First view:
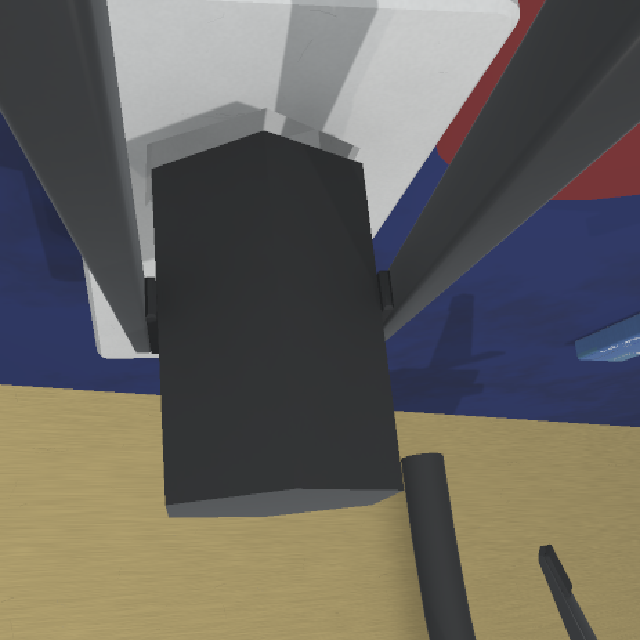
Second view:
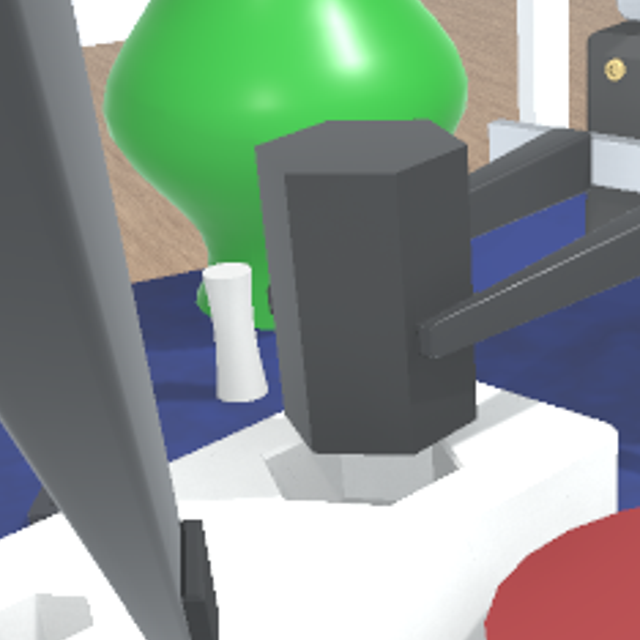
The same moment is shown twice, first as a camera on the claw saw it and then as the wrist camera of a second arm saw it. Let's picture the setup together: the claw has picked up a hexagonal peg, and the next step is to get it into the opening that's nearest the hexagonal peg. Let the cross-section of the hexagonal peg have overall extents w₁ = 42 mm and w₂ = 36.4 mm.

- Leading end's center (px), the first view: (253, 196)
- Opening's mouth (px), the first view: (246, 179)
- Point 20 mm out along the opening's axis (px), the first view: (253, 273)
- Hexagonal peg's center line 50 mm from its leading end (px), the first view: (275, 466)
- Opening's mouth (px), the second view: (361, 460)
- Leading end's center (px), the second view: (379, 416)
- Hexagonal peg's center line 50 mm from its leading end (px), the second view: (362, 179)
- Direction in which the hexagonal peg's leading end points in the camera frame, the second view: [0.05, 0.81, 0.58]
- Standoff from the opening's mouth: 7.6 mm
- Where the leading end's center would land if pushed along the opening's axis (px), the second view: (382, 449)
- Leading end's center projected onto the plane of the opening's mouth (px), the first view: (250, 160)

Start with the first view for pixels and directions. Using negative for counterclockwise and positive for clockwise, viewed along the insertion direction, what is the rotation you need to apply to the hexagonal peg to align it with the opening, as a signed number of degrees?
+4°

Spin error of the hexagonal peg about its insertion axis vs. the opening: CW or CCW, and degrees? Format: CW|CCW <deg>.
CCW 4

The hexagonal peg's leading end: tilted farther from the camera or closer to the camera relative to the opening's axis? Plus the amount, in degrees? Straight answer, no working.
0 degrees

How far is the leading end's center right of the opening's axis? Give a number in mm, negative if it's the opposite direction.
0.9

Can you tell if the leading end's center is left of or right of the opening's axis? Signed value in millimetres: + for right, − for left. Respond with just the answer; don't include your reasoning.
0.9

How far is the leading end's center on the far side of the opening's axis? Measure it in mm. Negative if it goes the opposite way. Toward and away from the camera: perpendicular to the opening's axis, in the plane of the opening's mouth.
-6.6

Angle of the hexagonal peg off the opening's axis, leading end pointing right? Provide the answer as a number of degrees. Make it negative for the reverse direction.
0
